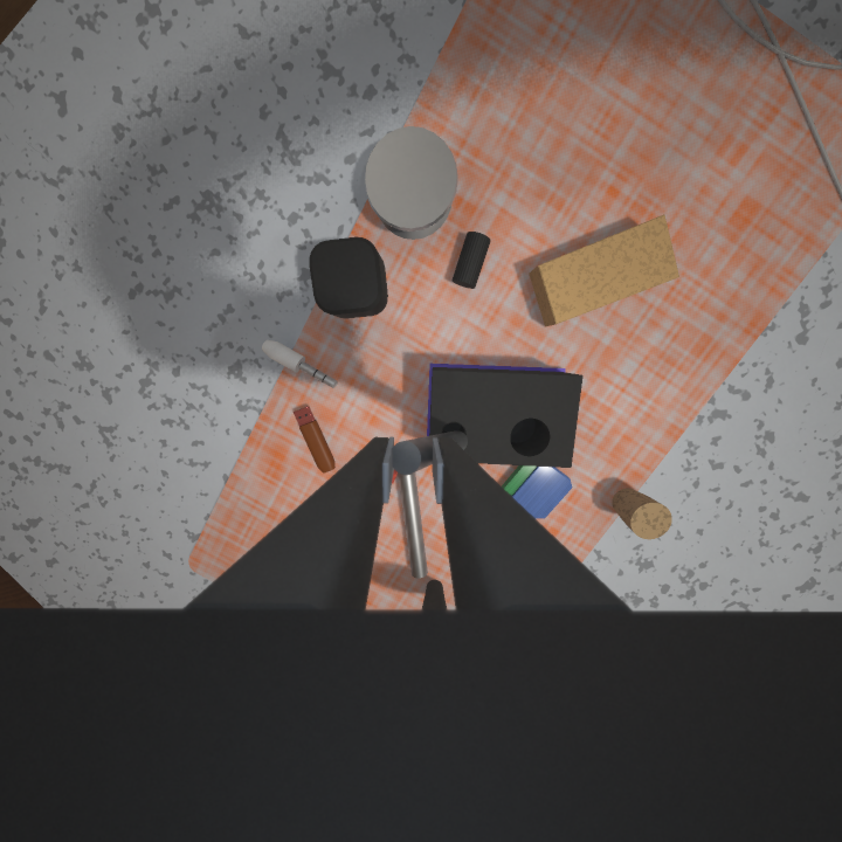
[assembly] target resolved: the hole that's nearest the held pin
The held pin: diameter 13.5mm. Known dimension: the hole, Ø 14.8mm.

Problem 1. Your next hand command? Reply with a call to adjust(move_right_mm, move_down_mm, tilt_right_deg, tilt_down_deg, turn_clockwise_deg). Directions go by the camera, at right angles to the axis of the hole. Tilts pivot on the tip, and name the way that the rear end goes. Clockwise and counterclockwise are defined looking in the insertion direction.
adjust(-2.2, -3.8, 17, 9, 0)
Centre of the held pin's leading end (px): (457, 441)
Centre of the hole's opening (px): (453, 434)
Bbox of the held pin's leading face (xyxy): [447, 430, 467, 451]
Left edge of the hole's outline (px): (442, 434)
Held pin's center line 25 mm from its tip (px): (446, 444)
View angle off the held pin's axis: 14°
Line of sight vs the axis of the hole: 14°
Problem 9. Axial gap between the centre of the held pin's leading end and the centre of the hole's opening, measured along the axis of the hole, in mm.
Hard to tell from nearly end-on: probably 0 to 7 mm. A side view would help.
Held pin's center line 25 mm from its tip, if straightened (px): (459, 452)
